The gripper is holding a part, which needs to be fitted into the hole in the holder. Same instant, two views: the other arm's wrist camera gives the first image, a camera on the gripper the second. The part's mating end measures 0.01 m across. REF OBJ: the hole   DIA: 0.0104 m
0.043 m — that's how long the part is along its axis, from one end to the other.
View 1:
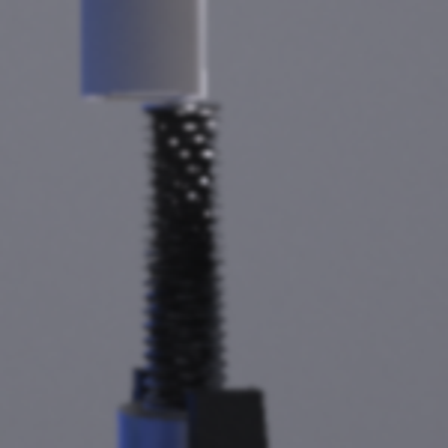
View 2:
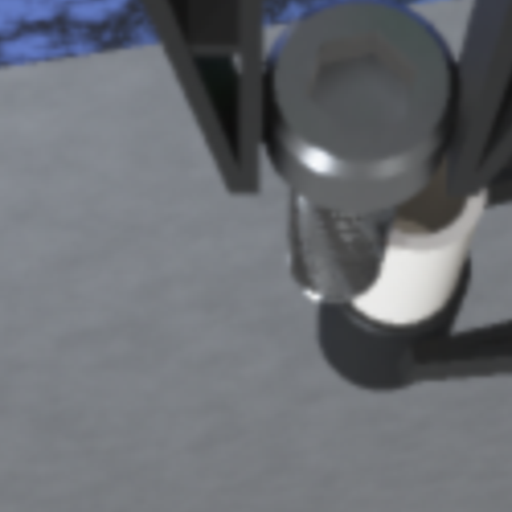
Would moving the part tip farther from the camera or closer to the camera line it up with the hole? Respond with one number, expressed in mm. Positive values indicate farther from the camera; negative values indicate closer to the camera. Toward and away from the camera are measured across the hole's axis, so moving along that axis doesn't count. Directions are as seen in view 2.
9.2
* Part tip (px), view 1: (181, 104)
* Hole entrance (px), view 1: (143, 97)
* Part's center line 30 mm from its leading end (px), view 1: (185, 369)
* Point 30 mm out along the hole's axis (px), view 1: (145, 382)
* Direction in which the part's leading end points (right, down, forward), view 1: [0.00, -0.99, 0.16]
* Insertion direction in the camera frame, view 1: [0.00, -0.99, 0.16]
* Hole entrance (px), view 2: (418, 187)
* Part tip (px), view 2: (335, 257)
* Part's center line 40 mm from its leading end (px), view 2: (359, 95)
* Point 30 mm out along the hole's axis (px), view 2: (450, 61)
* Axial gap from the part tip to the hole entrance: 0.1 mm
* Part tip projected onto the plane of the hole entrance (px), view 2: (335, 258)
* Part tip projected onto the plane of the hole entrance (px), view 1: (181, 102)
